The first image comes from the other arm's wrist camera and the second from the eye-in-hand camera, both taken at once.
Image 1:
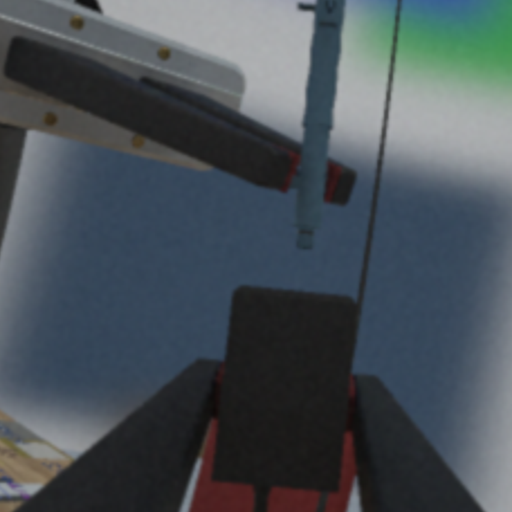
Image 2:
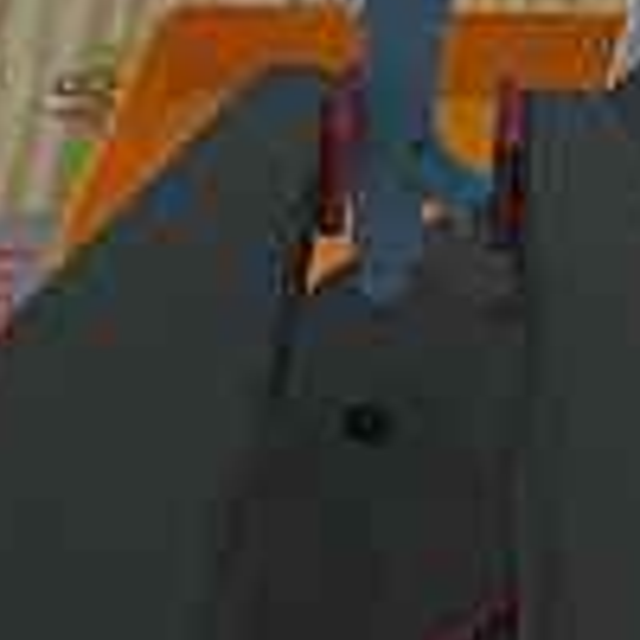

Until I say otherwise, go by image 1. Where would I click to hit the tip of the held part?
[304, 248]
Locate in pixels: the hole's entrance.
[283, 290]
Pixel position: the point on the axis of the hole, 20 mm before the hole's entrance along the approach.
[291, 210]
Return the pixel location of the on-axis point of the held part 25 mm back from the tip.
[315, 146]
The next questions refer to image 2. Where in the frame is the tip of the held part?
[382, 283]
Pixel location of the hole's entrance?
[368, 424]
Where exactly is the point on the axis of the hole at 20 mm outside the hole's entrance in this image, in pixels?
[382, 256]
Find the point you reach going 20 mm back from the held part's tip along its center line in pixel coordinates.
[397, 108]
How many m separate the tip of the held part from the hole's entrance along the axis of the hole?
0.0106 m
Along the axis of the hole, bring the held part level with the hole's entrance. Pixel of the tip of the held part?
[374, 369]
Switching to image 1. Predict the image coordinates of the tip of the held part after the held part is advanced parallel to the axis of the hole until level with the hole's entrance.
[299, 292]
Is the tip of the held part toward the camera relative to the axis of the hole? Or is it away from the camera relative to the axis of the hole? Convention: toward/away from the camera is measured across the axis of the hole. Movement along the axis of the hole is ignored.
toward
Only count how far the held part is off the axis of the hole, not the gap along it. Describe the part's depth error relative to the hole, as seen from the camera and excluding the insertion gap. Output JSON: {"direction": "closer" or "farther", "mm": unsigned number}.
{"direction": "closer", "mm": 5.0}
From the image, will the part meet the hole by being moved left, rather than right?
Yes
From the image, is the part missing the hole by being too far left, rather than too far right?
No
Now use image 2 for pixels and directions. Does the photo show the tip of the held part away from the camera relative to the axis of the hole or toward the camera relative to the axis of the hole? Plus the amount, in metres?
0.0064 m away
